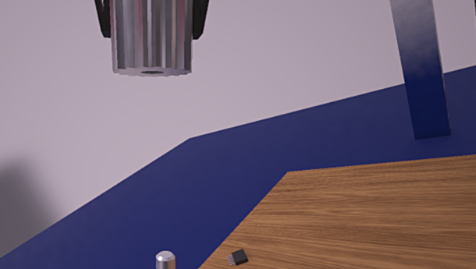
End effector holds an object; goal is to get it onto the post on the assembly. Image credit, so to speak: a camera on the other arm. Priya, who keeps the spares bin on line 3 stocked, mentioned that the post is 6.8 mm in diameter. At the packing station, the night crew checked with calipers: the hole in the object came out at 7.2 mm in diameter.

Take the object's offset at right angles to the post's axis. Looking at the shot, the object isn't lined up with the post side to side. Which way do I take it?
Right
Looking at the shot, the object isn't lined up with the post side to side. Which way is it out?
Left
